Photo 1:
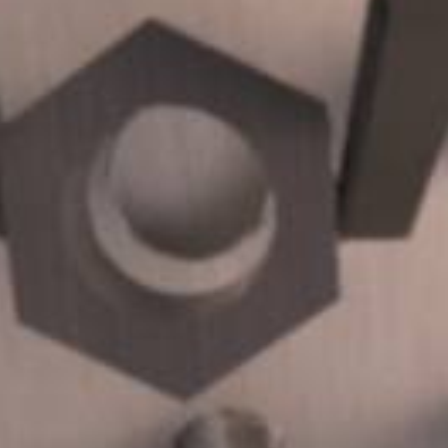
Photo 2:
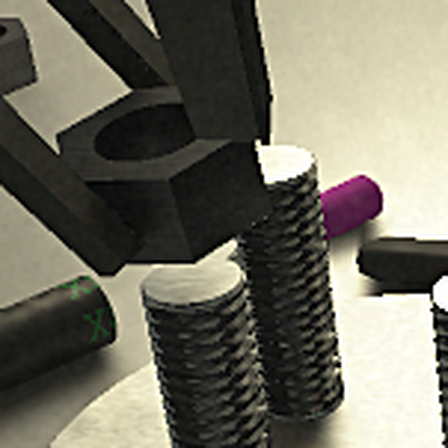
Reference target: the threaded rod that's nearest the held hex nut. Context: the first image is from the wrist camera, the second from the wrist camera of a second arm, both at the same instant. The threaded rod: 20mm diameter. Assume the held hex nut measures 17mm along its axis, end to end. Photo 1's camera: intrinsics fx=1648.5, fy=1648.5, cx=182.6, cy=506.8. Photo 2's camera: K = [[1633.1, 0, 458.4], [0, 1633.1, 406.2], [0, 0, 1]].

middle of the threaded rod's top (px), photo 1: (192,179)
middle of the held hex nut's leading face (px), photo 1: (184,197)
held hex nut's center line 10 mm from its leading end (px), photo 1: (175,208)
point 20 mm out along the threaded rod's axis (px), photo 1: (195,210)
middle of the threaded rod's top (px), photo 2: (192,279)
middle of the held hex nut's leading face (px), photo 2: (177,215)
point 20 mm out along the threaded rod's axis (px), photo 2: (175,180)
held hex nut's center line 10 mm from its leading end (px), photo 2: (162,166)
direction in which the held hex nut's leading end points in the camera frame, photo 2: [0.16, 0.78, 0.61]
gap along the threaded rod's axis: 13.6 mm
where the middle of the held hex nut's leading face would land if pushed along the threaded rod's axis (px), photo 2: (188,281)
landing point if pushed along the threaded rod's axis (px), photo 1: (182,177)

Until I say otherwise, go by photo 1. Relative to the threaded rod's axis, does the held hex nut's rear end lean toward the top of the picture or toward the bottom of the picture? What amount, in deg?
3° up

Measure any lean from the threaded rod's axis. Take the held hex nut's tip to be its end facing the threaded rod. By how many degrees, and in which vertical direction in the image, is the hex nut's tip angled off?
3° down

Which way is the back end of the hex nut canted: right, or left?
It's canted left.

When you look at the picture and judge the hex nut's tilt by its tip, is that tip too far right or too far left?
The tip is too far right.

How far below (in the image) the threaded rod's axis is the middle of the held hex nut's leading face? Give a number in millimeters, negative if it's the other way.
-0.2
